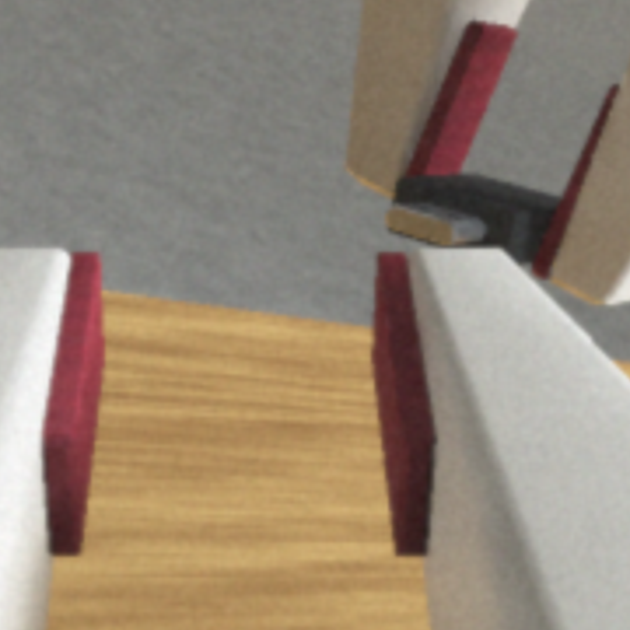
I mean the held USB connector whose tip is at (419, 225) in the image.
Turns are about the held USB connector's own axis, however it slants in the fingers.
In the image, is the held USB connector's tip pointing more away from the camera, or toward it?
toward
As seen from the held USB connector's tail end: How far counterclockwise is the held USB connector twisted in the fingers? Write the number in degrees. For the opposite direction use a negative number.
-10
